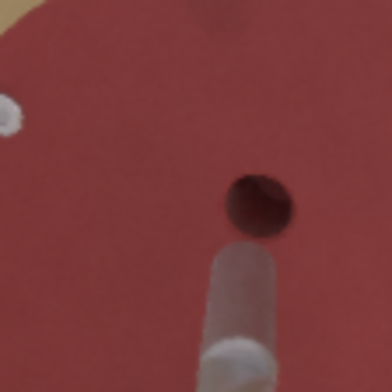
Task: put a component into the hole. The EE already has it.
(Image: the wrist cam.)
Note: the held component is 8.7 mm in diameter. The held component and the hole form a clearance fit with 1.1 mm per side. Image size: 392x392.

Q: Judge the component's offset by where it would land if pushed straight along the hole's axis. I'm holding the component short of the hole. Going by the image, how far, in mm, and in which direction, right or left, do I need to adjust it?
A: 4.1 mm, left
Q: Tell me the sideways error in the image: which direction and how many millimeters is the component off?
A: Right, 4.1 mm
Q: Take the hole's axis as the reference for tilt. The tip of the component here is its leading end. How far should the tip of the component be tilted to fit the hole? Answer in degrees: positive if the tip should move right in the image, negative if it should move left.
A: +12°
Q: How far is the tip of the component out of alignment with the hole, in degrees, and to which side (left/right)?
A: 12 degrees, left
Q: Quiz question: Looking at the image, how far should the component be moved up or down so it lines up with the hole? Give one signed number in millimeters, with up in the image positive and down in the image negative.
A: +1.1 mm
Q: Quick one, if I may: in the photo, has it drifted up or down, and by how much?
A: Down, 1.1 mm
